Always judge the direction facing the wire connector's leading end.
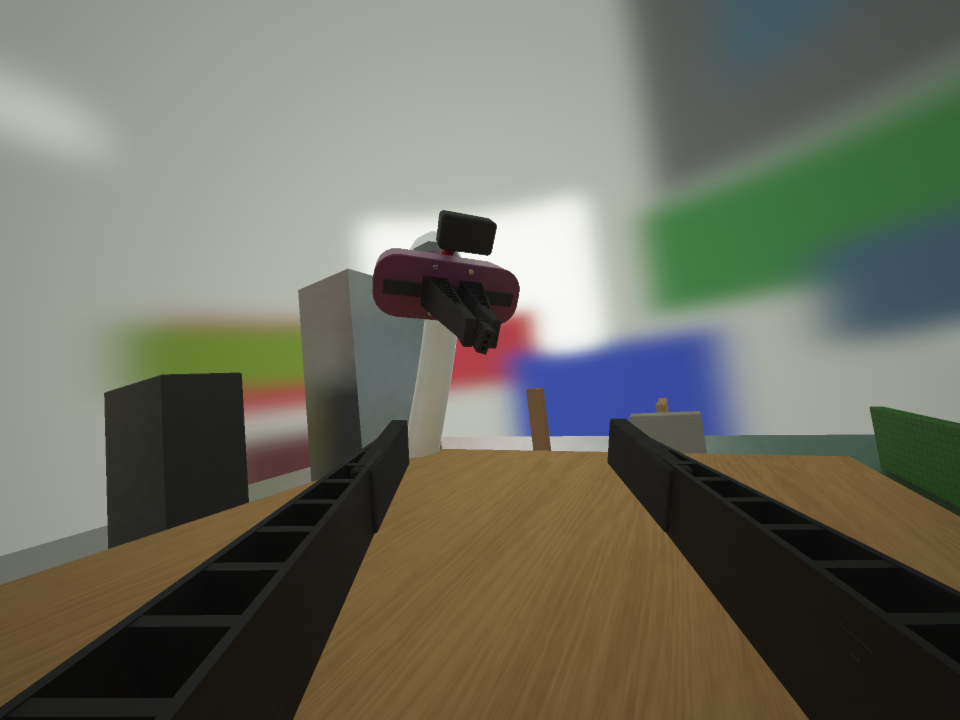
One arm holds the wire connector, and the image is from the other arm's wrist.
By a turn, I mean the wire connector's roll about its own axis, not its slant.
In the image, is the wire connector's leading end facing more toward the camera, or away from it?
Toward

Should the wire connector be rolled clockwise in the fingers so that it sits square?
No

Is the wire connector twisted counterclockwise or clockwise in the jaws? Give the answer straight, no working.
Clockwise
